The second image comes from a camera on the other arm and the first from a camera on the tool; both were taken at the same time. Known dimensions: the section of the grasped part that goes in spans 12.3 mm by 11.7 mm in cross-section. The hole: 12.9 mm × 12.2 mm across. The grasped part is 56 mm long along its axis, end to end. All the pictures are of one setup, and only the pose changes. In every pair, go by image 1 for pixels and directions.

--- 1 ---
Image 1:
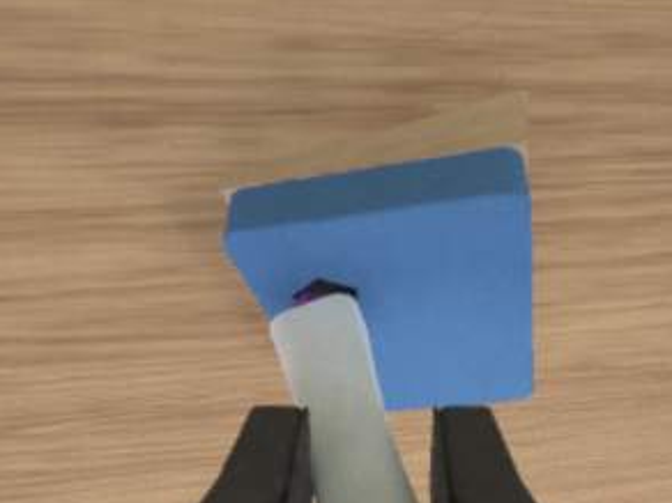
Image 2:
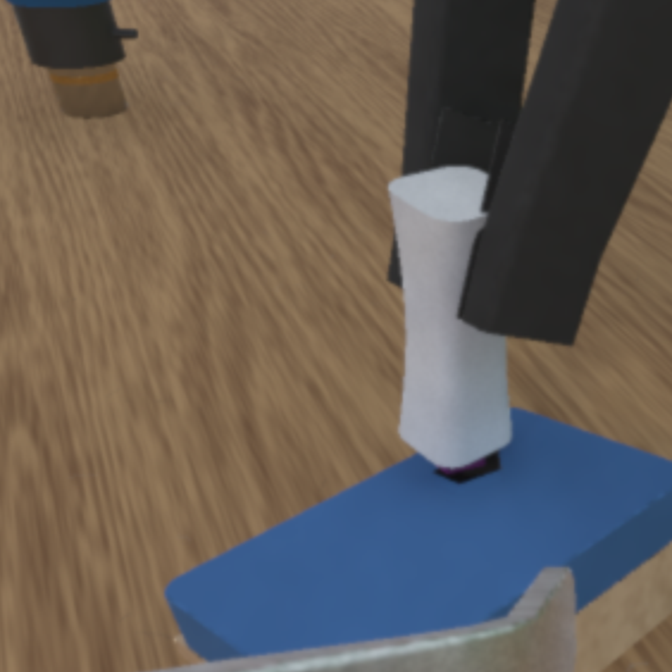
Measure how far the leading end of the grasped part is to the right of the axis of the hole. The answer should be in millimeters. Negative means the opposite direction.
-2.6
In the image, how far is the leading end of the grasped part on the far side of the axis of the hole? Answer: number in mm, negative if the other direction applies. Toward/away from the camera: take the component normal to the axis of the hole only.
1.5
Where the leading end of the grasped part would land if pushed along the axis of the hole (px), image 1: (314, 302)

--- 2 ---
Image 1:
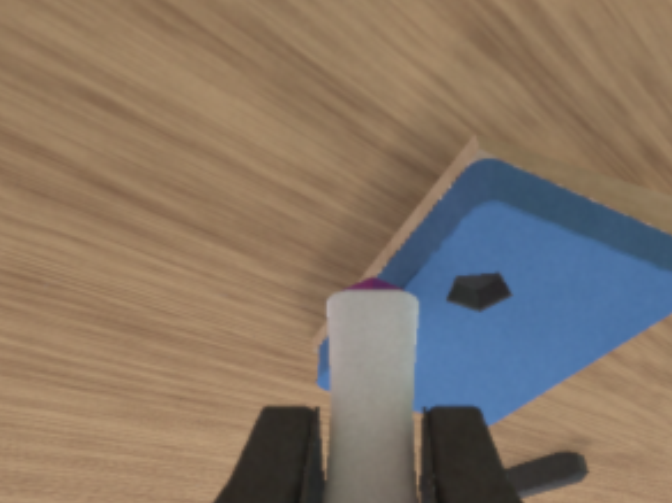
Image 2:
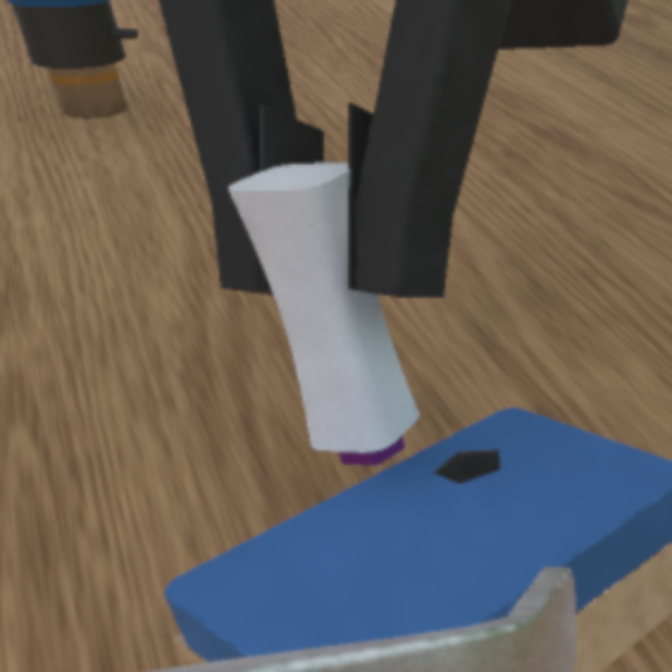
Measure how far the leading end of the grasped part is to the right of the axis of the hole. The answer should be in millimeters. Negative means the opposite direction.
-21.0
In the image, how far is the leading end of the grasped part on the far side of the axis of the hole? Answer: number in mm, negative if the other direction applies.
-2.5
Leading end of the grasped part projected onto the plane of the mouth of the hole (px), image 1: (373, 288)

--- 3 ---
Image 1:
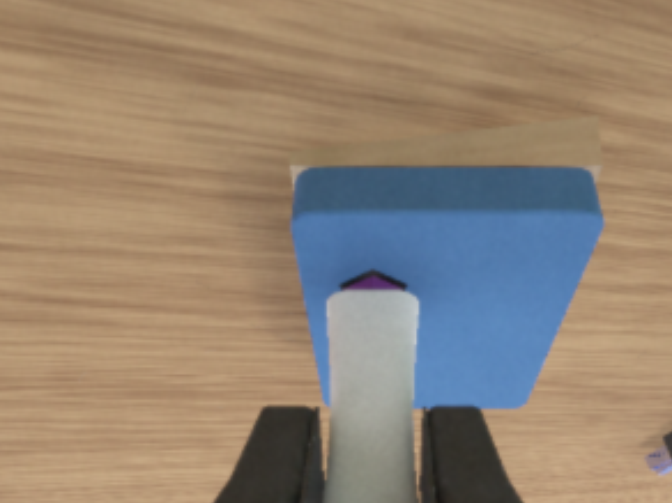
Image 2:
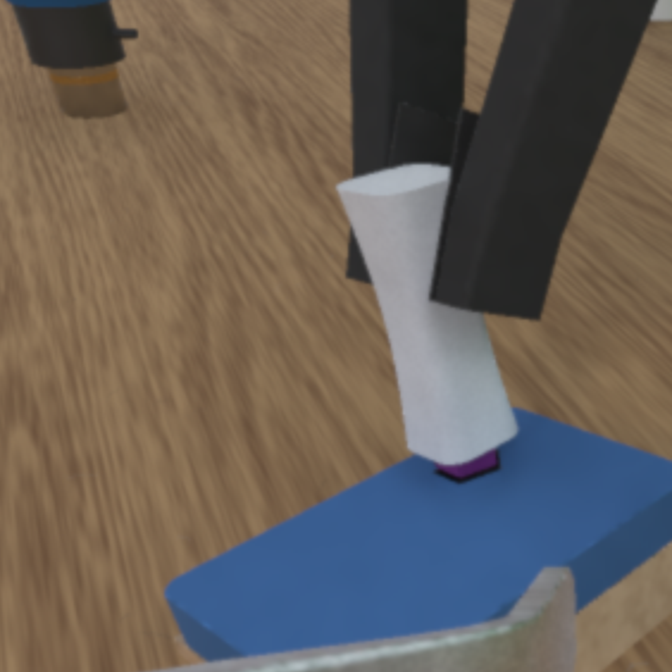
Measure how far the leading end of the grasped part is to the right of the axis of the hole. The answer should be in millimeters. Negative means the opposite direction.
0.0
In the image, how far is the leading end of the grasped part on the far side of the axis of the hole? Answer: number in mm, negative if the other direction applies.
0.0
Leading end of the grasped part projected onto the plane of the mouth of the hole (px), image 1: (373, 291)

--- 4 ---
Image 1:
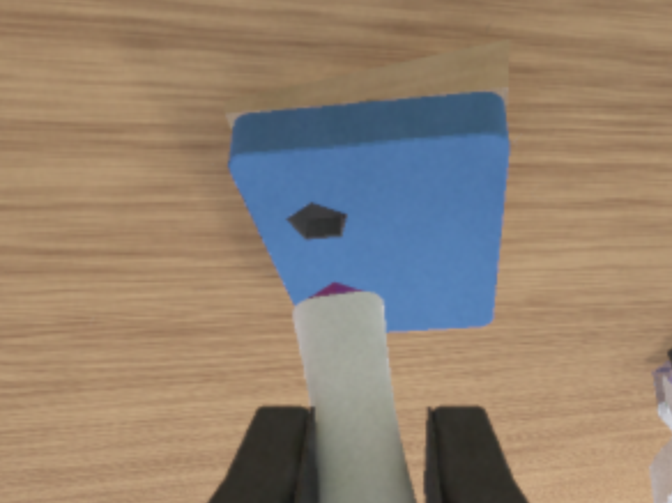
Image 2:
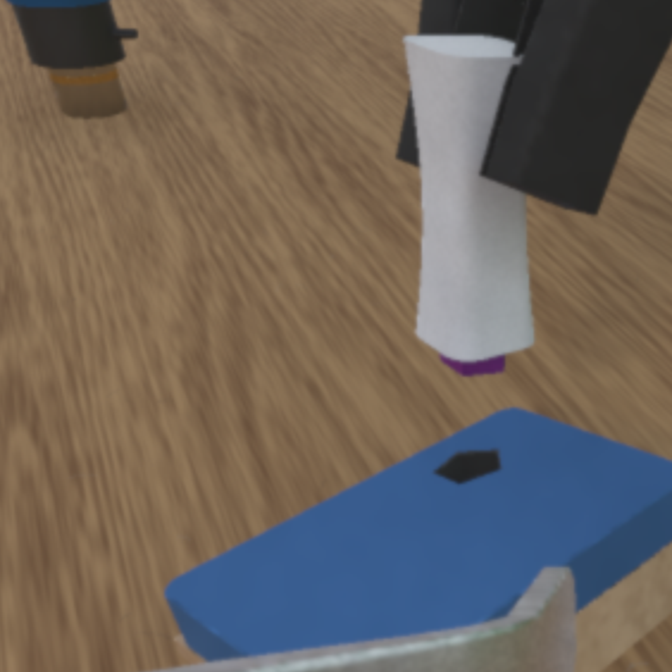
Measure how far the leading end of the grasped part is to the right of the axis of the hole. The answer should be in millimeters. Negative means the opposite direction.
4.4
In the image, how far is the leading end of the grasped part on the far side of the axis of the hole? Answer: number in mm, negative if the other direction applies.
-4.1
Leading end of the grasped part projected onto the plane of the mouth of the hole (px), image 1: (339, 212)

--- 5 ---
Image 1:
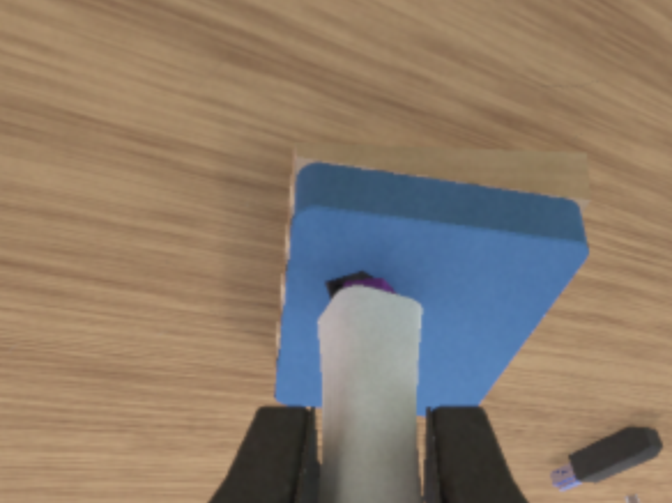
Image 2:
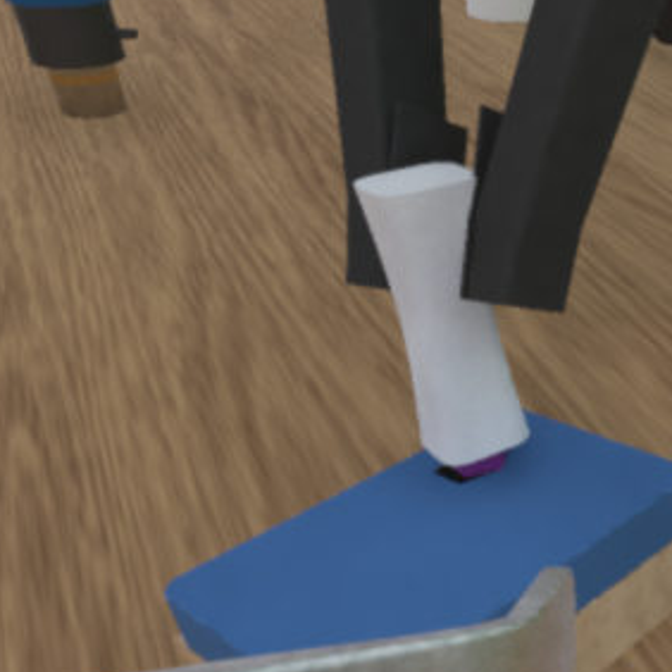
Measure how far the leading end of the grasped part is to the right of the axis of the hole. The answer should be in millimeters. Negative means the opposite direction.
2.4
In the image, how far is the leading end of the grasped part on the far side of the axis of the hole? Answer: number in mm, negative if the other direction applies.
-0.8
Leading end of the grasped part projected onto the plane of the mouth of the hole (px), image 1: (369, 290)

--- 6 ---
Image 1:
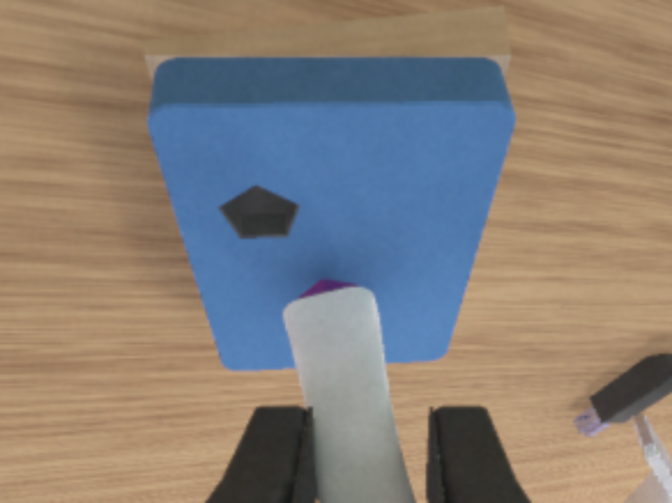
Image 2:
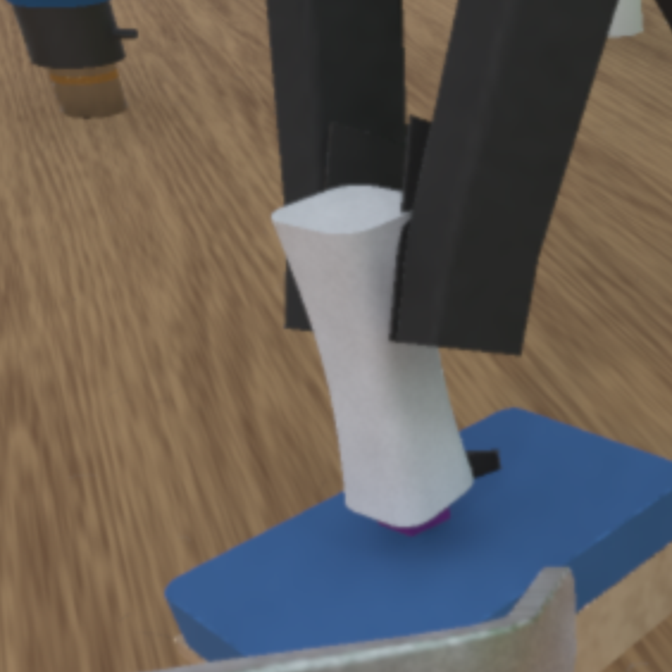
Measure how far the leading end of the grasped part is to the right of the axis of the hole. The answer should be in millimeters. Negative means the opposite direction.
11.9
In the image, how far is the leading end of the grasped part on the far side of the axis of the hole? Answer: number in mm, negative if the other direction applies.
19.6
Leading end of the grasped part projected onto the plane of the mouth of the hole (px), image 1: (327, 282)
